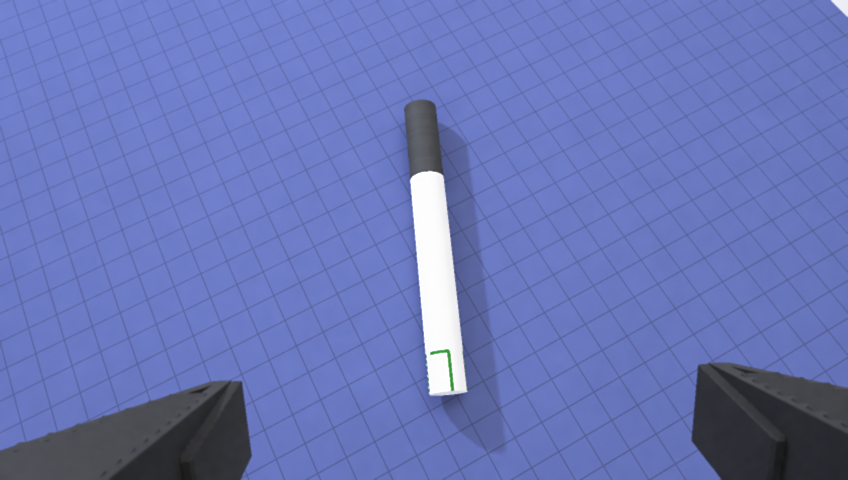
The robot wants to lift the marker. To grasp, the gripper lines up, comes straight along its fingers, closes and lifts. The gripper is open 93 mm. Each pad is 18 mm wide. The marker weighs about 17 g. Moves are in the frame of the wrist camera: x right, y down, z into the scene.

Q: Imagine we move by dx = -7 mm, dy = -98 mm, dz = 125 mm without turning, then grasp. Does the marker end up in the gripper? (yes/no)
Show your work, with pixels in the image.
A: Open fingertips: (322, 99) and (538, 90)
Their height above the table: 46 mm
Way in: clear.
Between the pads: nothing. They close 31 mm short of it.
Answer: no

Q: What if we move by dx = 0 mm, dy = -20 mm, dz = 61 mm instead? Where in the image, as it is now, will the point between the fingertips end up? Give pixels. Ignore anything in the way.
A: (454, 289)

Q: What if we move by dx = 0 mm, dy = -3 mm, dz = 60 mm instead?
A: (454, 344)
